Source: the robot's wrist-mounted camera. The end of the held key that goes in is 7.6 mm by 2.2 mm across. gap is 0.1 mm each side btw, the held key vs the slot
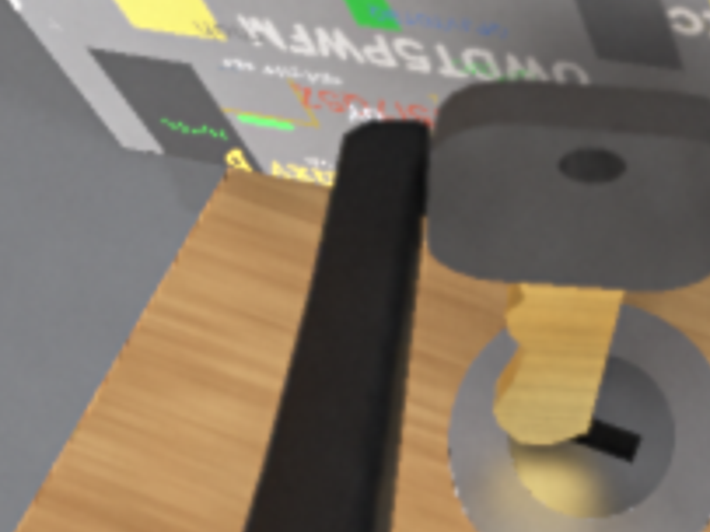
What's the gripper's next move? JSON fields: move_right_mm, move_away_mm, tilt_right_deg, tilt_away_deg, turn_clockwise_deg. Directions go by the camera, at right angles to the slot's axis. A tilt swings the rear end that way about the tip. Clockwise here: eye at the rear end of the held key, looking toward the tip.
{"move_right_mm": 4.5, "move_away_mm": 0.9, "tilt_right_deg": -4, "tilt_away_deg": -2, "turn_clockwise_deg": 18}
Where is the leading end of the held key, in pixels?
[535, 430]
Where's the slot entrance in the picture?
[591, 433]
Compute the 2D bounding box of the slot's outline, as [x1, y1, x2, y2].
[540, 402, 642, 464]
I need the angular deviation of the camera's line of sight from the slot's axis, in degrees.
20
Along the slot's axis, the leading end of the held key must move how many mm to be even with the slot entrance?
2.3 mm
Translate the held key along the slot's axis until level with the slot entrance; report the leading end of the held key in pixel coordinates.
[535, 441]
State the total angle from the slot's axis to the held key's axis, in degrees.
4
